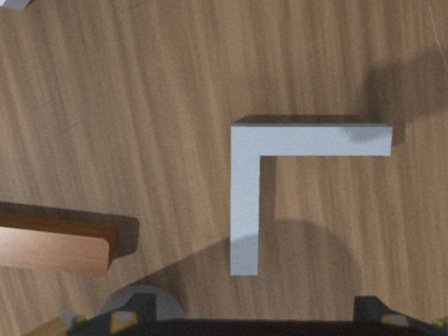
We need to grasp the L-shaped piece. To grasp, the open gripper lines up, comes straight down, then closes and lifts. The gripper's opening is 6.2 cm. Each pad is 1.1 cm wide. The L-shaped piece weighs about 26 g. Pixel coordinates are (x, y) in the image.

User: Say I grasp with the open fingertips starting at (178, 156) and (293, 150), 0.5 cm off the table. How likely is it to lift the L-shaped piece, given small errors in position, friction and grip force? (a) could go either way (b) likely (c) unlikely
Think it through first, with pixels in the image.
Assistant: Way in: a finger hits the L-shaped piece at (296, 155).
Answer: c
